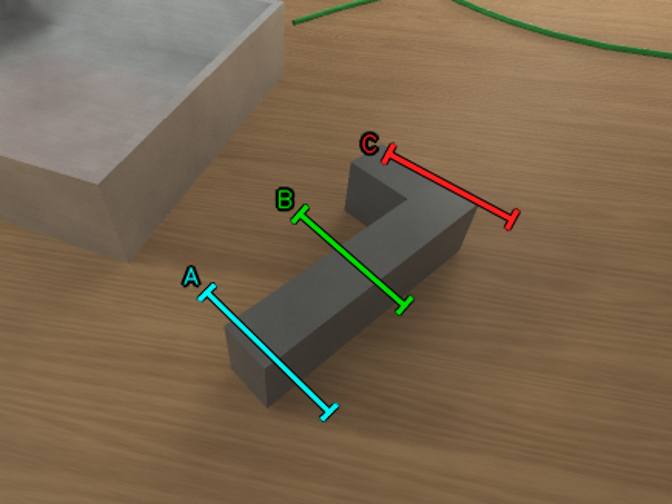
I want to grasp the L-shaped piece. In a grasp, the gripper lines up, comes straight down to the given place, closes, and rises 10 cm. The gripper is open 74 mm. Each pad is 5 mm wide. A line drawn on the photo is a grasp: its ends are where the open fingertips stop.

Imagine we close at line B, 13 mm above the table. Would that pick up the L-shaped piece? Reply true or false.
true
